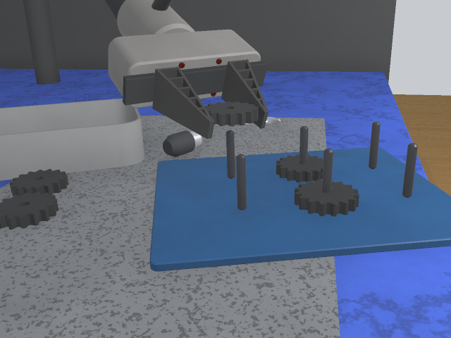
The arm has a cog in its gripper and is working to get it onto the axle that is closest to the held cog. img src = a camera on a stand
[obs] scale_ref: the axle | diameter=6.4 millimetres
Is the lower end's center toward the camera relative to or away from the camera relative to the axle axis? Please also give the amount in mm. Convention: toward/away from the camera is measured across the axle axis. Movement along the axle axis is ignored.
Hard to tell from this view: somewhere between 5.0 mm toward and 8.0 mm away. A closer look or another angle would help.
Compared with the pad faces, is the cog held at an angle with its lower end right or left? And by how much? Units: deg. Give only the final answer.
0 degrees
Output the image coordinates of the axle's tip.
(230, 130)
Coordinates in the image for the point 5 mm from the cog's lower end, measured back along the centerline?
(229, 112)
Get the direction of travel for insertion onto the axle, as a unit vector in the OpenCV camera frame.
[0.03, 0.94, 0.35]
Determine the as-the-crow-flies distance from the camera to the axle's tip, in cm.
35.1 cm
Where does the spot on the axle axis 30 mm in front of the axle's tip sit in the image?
(229, 92)
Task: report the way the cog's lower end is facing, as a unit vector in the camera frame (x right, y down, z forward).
[0.02, 0.93, 0.36]
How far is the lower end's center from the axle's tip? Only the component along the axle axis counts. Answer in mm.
9.6 mm
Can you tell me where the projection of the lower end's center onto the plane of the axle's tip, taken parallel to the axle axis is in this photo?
(230, 130)
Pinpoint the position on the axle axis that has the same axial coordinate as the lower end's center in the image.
(229, 118)
